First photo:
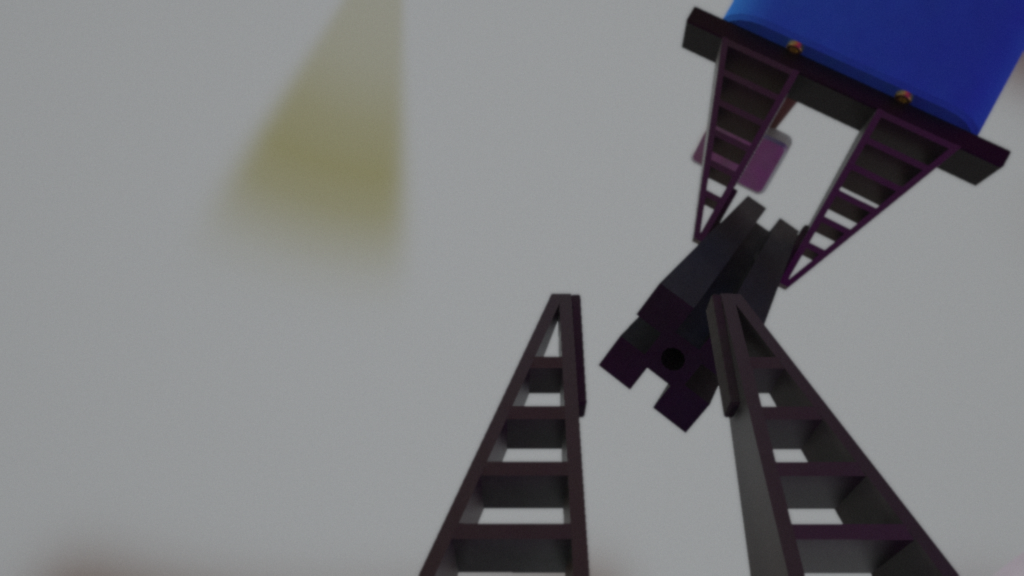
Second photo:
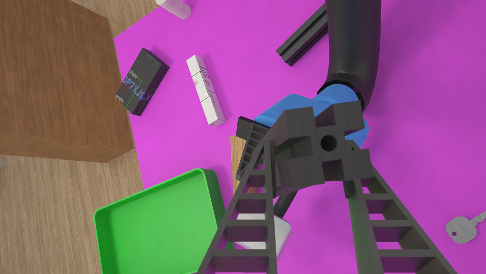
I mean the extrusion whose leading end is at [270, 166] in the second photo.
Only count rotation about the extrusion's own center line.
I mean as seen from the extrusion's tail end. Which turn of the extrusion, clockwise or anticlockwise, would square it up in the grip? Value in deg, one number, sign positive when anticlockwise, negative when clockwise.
-8

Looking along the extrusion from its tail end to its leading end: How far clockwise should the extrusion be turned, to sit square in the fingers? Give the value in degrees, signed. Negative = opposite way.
8

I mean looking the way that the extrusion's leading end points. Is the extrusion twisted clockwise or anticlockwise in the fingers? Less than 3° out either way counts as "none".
Anticlockwise

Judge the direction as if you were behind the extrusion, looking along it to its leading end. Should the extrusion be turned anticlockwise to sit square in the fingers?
No
